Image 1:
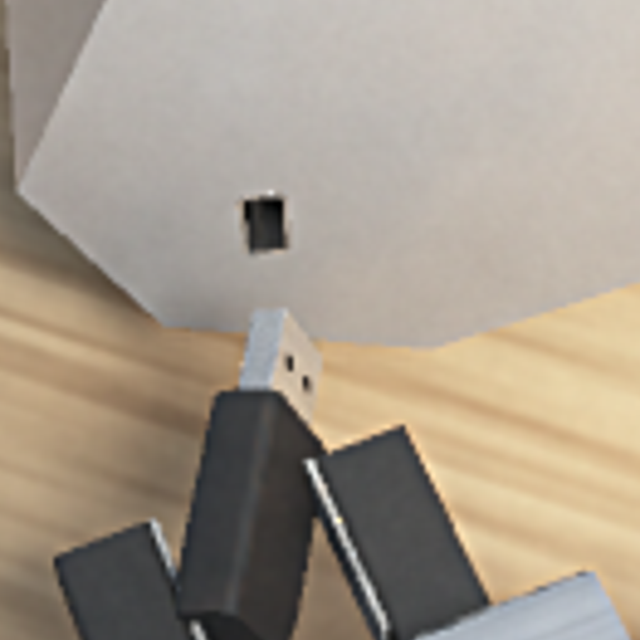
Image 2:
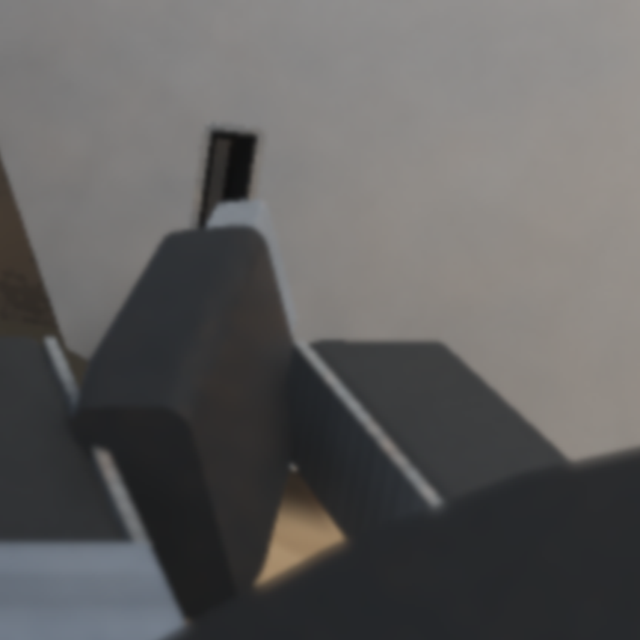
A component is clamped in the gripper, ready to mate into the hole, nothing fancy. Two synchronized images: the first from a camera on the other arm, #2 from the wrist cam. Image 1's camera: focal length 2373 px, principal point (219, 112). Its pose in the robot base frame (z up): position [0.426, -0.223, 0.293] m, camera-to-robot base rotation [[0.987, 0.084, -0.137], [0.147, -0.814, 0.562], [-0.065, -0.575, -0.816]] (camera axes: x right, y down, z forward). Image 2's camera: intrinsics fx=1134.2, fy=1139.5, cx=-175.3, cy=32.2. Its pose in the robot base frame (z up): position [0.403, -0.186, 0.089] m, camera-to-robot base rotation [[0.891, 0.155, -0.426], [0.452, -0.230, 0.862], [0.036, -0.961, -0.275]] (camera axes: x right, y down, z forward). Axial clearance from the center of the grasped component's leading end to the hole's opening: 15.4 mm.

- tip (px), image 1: (289, 333)
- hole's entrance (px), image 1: (264, 225)
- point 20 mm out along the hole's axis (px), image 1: (282, 363)
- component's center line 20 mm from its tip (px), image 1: (260, 481)
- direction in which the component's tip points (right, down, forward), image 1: [0.18, -0.82, 0.54]
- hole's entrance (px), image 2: (226, 185)
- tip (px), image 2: (257, 261)
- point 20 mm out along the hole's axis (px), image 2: (251, 272)
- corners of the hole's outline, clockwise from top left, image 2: (210, 128), (258, 133), (242, 241), (195, 235)
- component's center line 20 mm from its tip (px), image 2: (214, 364)
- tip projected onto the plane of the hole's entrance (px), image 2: (237, 195)
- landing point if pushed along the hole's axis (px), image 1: (275, 228)
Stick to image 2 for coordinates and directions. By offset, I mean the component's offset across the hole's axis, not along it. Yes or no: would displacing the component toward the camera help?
Yes
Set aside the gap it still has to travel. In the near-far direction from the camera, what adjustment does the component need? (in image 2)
Move it nearer the camera.
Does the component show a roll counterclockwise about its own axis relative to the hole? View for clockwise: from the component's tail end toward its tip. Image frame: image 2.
yes
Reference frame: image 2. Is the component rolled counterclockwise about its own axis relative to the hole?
yes
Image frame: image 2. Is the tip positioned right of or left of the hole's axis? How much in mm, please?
1 mm right
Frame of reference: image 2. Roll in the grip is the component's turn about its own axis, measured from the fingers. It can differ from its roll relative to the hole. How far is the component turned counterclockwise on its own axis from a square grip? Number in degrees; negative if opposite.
21.8
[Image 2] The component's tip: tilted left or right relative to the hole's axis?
right
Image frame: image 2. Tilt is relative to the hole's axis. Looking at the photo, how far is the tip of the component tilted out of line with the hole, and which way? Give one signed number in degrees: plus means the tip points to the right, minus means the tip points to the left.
15.4°
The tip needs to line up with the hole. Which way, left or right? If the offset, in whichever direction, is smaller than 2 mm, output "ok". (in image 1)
ok
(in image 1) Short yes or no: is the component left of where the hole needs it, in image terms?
No
